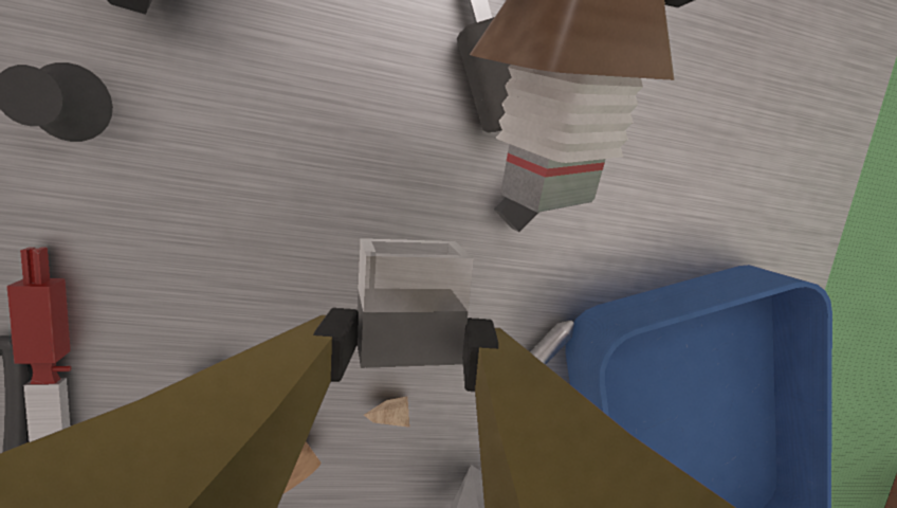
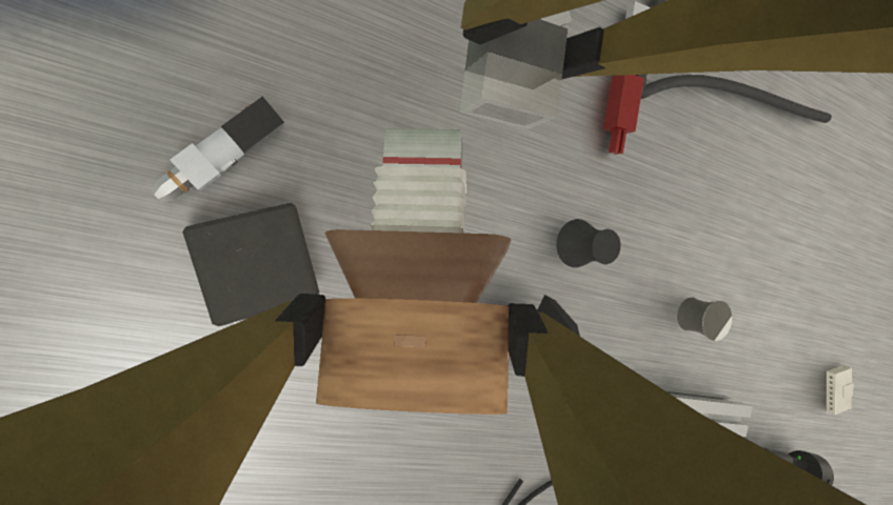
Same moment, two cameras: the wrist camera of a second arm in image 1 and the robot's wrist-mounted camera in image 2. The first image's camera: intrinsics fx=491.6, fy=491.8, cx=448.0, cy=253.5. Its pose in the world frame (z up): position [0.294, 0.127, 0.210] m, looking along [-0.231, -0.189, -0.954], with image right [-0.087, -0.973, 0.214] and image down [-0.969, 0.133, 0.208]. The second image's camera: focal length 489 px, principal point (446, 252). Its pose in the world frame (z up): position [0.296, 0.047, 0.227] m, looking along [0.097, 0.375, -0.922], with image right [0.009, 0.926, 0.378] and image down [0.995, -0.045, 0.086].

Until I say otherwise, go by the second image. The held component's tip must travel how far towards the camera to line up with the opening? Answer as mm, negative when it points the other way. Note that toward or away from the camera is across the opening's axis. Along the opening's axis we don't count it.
-17.8
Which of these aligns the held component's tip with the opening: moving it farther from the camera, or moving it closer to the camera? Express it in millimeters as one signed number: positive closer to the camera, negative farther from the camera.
-17.8
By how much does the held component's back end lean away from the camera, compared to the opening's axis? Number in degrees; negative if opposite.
-11
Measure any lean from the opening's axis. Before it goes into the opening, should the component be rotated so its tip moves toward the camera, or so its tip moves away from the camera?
It should be rotated so its tip moves toward the camera.
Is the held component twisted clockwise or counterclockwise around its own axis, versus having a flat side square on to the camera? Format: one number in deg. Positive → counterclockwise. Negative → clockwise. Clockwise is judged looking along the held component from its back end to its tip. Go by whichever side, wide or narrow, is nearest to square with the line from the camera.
7
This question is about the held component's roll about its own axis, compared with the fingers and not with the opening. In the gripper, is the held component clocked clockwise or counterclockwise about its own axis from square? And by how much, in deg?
counterclockwise, 4°
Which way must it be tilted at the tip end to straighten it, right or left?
right
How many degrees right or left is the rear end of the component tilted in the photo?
5° right.
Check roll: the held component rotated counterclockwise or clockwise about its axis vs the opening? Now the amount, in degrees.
counterclockwise, 25°
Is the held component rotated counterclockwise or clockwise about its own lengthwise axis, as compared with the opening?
counterclockwise
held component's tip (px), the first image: (547, 198)
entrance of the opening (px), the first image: (414, 248)
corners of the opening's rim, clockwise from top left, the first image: (371, 241), (448, 243), (460, 255), (376, 253)
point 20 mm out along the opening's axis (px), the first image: (421, 153)
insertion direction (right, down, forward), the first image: [-0.09, 0.97, 0.24]
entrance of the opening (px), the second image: (506, 115)
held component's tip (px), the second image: (425, 138)
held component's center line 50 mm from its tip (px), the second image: (413, 355)
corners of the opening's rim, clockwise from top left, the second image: (469, 112), (486, 102), (545, 117), (525, 126)
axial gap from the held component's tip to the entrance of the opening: 13.3 mm
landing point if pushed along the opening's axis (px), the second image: (432, 82)
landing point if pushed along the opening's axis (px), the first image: (538, 262)
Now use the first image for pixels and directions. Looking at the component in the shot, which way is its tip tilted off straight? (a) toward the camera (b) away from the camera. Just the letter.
b
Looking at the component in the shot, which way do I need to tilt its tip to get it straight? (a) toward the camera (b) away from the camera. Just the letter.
a
